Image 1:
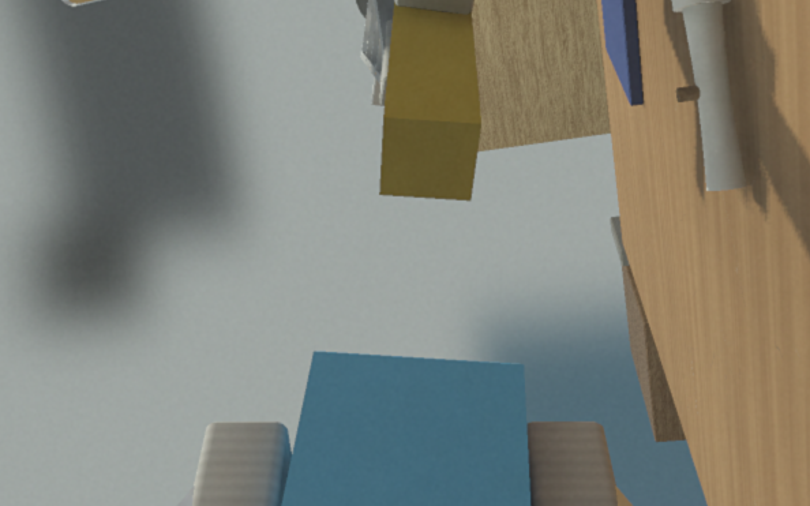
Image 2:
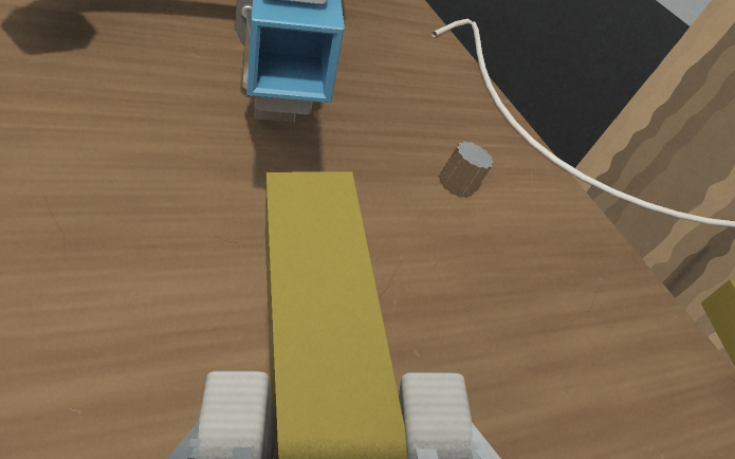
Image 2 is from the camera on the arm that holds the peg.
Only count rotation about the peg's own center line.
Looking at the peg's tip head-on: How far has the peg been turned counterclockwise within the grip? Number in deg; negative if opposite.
5
